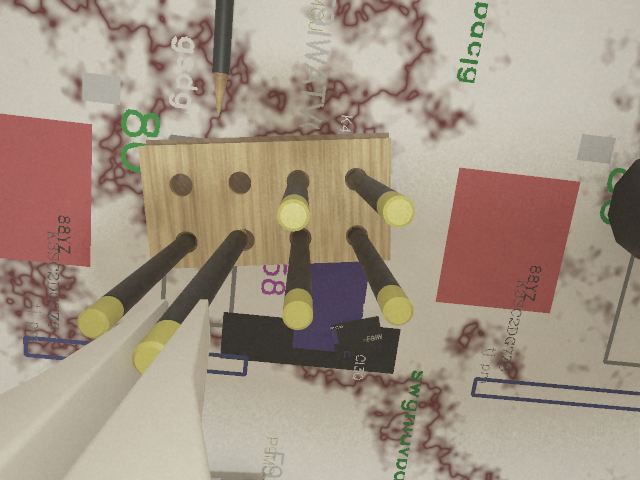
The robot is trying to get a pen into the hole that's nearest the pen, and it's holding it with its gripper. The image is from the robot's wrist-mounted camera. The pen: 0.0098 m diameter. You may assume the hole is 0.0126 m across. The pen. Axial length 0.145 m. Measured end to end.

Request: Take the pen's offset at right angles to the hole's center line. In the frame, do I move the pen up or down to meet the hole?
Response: down
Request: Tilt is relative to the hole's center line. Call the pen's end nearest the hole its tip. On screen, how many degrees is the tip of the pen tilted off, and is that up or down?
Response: 2°, up
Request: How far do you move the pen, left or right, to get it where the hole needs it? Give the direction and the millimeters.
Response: 2.5 mm left
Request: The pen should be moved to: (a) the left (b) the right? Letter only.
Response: a
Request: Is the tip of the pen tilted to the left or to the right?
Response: The tip is tilted to the right.
